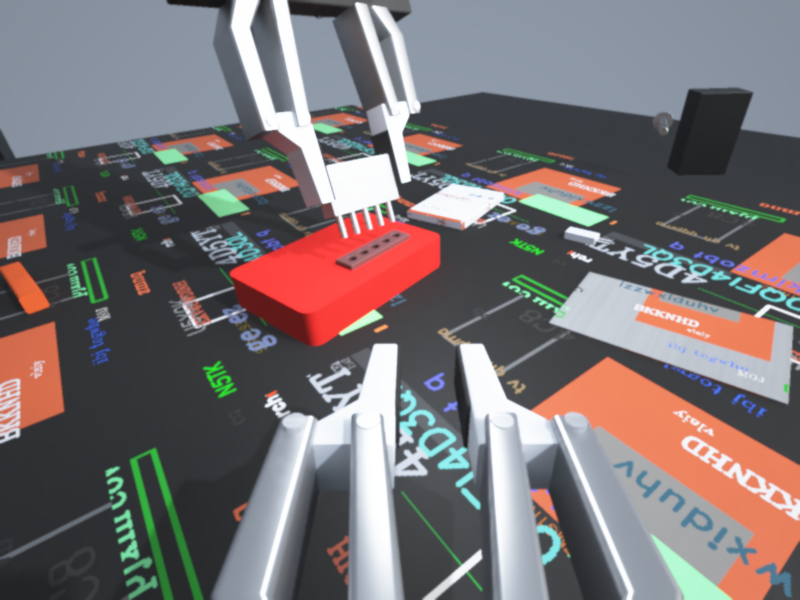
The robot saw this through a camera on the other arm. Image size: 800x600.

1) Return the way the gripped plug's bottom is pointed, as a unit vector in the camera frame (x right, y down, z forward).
[0.25, 0.93, 0.26]
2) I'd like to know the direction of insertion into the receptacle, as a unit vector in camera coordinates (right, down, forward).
[0.04, 0.83, 0.55]
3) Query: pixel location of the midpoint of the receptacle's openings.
[374, 246]
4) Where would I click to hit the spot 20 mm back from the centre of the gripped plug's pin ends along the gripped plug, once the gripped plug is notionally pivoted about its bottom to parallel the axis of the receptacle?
[365, 189]
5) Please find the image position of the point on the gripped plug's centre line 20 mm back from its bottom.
[358, 188]
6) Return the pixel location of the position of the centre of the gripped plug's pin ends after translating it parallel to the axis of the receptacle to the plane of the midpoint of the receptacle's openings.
[371, 245]
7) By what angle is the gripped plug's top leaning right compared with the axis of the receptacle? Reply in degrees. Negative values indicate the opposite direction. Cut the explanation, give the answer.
-10
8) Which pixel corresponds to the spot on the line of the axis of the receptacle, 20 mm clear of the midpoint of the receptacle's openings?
[370, 208]
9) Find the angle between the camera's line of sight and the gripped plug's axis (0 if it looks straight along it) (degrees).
86
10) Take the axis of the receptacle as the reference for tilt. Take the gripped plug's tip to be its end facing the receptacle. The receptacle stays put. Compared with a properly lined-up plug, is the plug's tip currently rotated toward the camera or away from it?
The tip is rotated 19° toward the camera.
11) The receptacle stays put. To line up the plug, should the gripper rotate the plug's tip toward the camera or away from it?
Rotate the tip 19° away from the camera.
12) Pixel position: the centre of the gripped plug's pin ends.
[369, 229]
